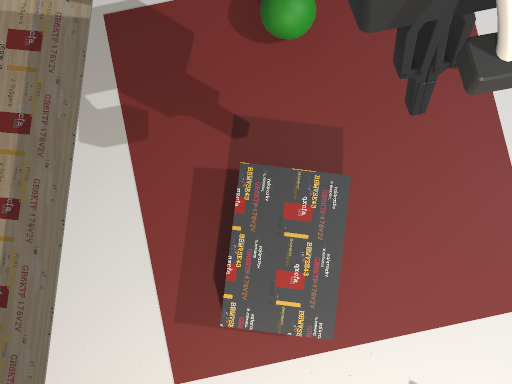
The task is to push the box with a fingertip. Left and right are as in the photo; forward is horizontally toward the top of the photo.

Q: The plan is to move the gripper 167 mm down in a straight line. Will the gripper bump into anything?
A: No
